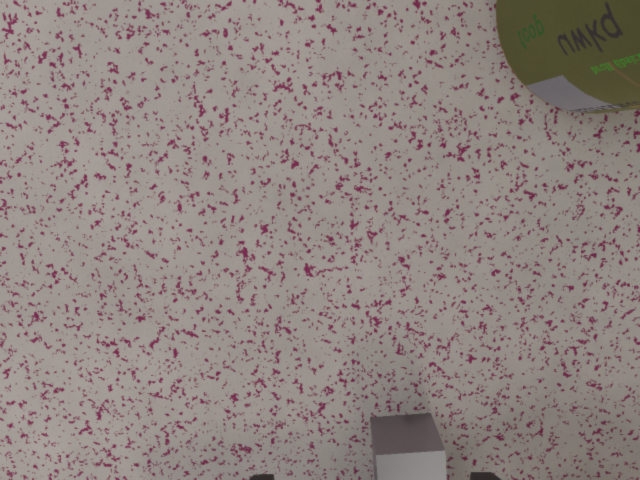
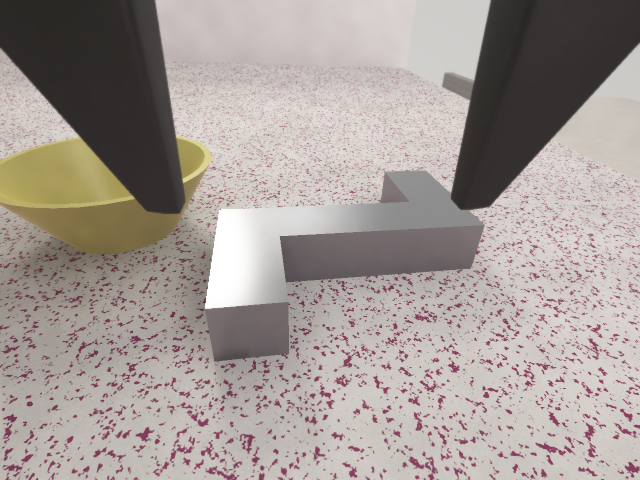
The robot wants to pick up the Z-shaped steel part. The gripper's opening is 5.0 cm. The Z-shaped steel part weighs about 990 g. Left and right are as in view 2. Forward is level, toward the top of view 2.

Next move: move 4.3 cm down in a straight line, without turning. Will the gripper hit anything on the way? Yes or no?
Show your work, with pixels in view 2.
Path of the gripper's tip: (324, 205) to (316, 363)
Height above the table: 7.4 cm to 3.1 cm
Nothing is in the way.
Answer: No
